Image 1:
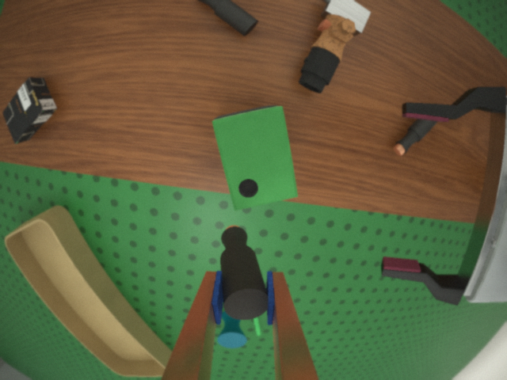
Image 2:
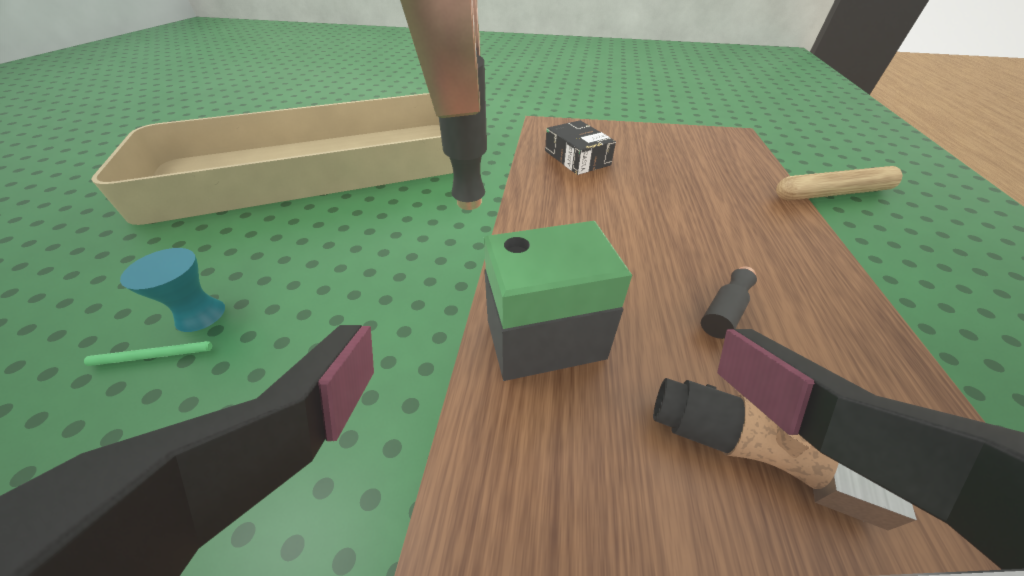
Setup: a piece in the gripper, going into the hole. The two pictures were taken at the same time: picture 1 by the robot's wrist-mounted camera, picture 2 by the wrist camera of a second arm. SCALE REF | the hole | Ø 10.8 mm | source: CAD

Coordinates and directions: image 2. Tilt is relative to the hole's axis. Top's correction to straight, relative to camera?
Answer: 5° away from the camera.

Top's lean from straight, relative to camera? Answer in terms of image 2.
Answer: 5° toward the camera.

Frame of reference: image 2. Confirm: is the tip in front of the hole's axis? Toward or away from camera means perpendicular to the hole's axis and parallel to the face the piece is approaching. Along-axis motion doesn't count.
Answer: no

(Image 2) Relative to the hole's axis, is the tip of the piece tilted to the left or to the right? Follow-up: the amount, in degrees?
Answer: left, 1 degree

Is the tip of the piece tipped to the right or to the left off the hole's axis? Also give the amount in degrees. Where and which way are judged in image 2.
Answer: left, 1 degree

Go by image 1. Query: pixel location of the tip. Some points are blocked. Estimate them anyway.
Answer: (233,233)

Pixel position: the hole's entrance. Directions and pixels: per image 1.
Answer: (248,188)

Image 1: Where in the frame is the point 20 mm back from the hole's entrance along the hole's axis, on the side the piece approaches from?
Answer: (250,202)

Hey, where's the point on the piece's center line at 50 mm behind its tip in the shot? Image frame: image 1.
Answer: (246,302)

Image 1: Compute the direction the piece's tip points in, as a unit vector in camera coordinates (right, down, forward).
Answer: [-0.16, -0.32, 0.93]

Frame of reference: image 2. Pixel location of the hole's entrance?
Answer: (516,244)

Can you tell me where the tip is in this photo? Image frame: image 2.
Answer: (469,202)

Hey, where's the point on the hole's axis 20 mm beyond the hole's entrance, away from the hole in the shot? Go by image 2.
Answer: (517,202)

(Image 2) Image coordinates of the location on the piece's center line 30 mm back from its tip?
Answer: (463,130)

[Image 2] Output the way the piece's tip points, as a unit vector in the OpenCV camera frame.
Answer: [-0.02, 0.64, 0.76]

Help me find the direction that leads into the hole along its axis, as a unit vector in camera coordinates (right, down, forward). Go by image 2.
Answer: [0.00, 0.71, 0.70]

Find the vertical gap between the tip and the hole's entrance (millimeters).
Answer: 14.9 mm

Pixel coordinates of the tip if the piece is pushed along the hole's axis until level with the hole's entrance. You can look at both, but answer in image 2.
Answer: (471,233)

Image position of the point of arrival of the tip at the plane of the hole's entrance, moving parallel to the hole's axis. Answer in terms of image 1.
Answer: (233,220)
